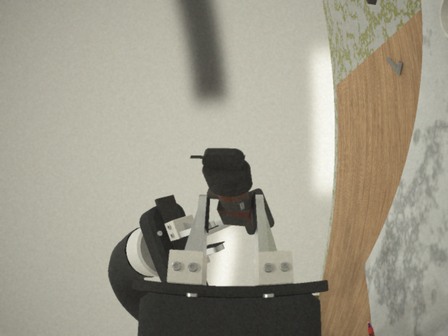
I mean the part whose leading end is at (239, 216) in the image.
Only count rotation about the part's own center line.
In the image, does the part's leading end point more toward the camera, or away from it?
Away
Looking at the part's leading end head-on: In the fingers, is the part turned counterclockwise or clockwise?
Counterclockwise
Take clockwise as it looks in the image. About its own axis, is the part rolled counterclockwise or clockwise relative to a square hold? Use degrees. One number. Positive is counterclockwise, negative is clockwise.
-9.3
